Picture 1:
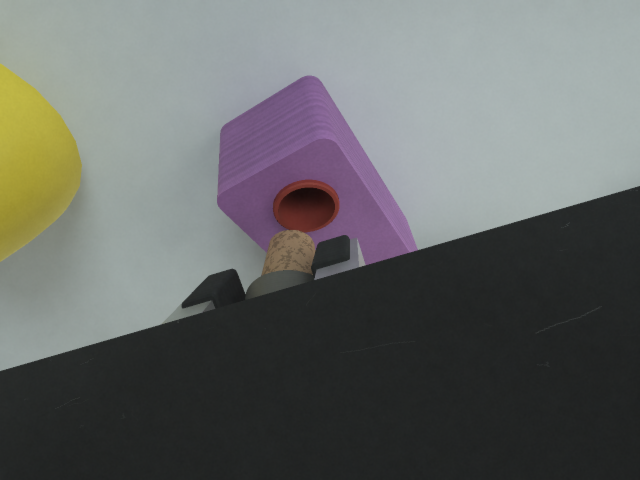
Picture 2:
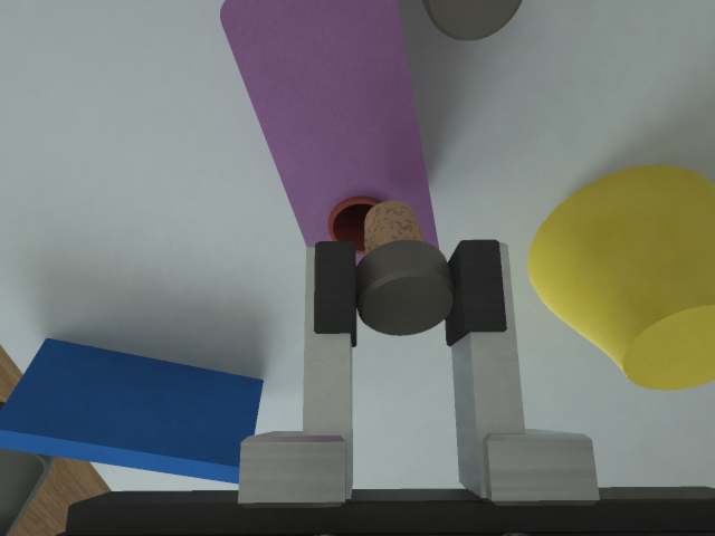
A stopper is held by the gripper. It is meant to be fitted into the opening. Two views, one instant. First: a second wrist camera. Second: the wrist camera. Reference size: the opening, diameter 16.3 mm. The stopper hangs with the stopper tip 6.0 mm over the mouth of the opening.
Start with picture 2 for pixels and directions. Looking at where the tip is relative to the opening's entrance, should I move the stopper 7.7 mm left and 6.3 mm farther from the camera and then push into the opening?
Not yet. Tilt the stopper's back end 5 degrees left and 6 degrees closer to the camera, pivoting on its tip. Then make that move, and slide it straight in.

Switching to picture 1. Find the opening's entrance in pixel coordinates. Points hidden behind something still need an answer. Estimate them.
(306, 209)

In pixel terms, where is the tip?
(291, 247)

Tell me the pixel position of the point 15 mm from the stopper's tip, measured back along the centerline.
(290, 285)

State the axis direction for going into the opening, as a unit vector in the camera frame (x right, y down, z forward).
[-0.12, -0.72, 0.69]

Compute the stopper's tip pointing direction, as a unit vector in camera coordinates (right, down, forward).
[-0.01, -0.67, 0.74]

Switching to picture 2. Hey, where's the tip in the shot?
(389, 220)

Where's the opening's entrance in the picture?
(361, 228)

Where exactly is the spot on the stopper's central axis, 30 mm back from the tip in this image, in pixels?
(407, 307)

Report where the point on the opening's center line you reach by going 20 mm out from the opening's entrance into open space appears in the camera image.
(362, 274)

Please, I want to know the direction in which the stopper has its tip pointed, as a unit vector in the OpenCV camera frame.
[-0.09, -0.71, 0.70]

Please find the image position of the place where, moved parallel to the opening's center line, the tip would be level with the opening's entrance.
(388, 207)

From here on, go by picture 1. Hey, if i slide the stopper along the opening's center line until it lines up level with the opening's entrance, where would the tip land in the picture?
(290, 232)
